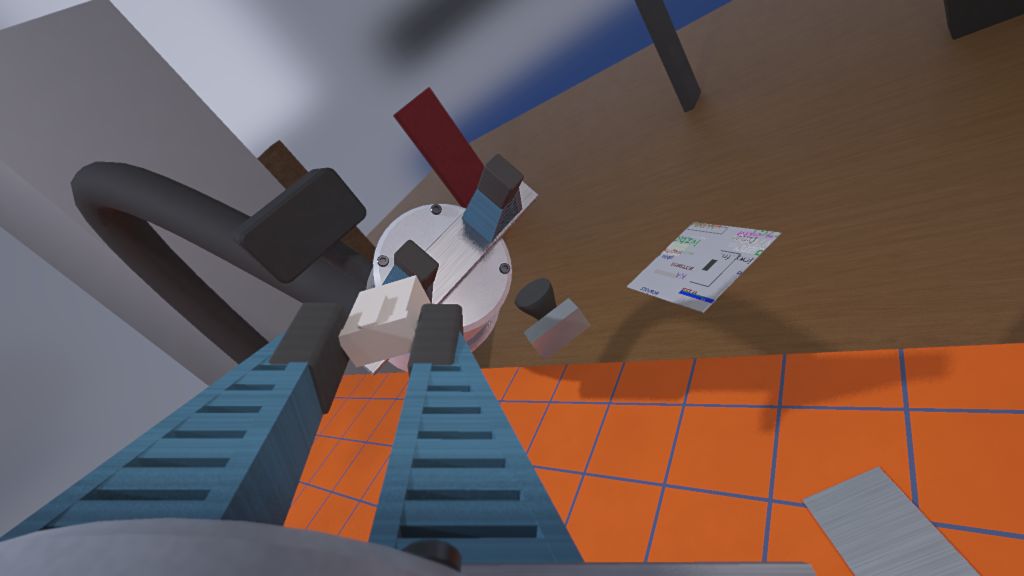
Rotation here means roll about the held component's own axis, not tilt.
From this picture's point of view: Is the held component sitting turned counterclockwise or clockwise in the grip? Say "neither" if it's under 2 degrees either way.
counterclockwise
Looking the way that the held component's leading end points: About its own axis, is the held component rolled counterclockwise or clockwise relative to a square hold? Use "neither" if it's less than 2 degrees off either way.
counterclockwise
